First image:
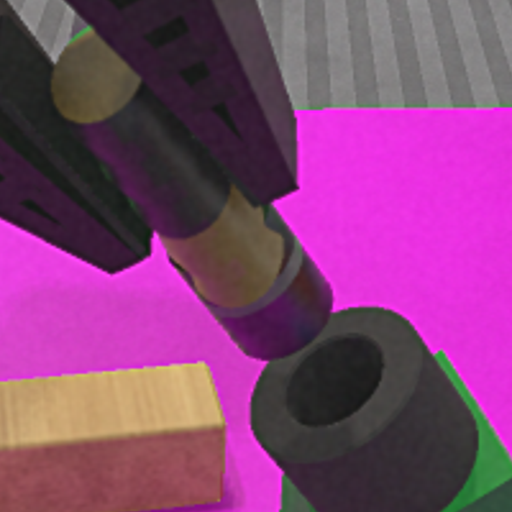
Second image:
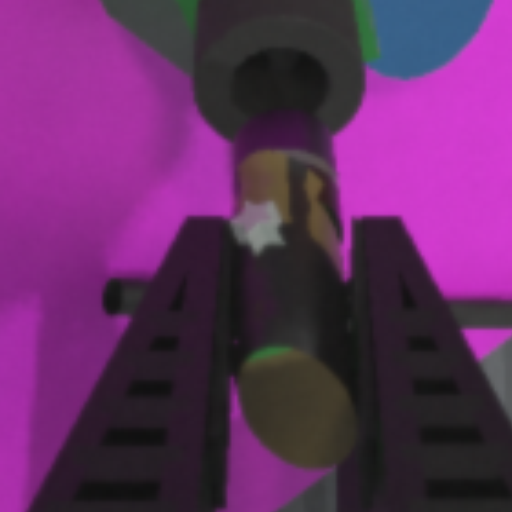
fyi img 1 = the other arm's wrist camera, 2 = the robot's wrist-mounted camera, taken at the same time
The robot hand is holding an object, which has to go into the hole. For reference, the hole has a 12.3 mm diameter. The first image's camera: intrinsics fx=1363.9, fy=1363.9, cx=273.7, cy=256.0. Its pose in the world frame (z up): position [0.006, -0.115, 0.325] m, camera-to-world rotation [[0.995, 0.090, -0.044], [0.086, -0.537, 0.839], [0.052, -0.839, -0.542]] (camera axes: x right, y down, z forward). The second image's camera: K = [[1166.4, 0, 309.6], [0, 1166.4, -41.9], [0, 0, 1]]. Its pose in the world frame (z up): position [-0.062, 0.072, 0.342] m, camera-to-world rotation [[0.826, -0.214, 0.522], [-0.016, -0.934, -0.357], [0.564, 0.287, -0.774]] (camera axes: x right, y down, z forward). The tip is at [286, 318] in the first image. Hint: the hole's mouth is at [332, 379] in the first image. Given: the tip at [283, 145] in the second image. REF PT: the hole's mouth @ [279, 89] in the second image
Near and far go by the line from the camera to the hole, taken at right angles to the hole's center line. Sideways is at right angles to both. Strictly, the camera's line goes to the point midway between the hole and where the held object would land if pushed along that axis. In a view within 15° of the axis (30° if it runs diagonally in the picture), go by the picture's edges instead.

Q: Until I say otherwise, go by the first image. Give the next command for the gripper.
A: It's lined up and straight, so push it straight in.
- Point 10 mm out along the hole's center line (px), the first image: [289, 323]
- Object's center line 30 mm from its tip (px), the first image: [134, 117]
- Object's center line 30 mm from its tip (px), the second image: [294, 355]
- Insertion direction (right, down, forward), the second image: [-0.06, -0.52, 0.85]
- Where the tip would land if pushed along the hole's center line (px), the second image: [280, 88]
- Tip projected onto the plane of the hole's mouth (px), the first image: [332, 378]
